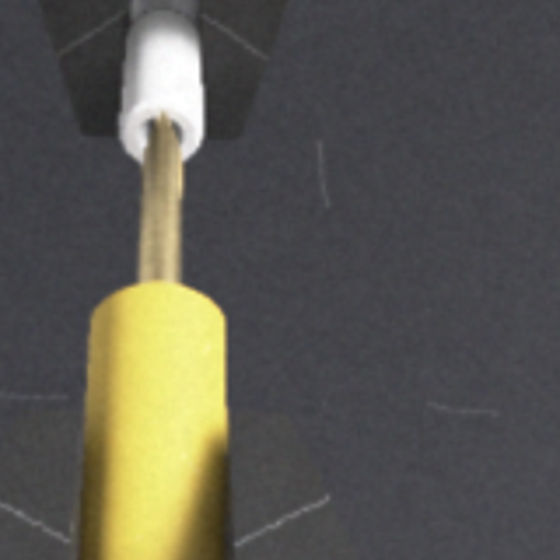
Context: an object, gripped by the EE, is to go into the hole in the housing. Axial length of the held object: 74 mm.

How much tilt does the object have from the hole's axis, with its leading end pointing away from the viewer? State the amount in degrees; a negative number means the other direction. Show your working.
If it were straight, the object would be seen about 33° from end-on
It's seen about 44° from end-on
Its rear end leans 44 - 33 = 11° away from the viewer, so its leading end points toward the viewer
Answer: -11

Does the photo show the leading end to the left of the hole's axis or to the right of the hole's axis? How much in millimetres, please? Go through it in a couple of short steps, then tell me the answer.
Leading end at (163, 112), hole at (160, 136)
Gap along the axis ≈ 0.2 mm
Pushed straight in, it lands at (163, 111)
Its miss has a component of 2.3 px to the right
Scale that way ≈ 10.34 px/mm
Offset = 2.3 / 10.34 = 0.2 mm
Answer: Right, 0.2 mm

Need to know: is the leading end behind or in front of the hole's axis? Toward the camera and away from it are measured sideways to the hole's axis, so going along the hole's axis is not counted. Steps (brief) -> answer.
Leading end at (163, 112), hole at (160, 136)
Gap along the axis ≈ 0.2 mm
Pushed straight in, it lands at (163, 111)
Its miss has a component of 25.0 px toward the viewer
Scale that way ≈ 8.6 px/mm
Offset = 25.0 / 8.6 = 2.9 mm
Answer: In front
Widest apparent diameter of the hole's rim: 47 px
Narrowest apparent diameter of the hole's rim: 39 px
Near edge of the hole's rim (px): (161, 116)
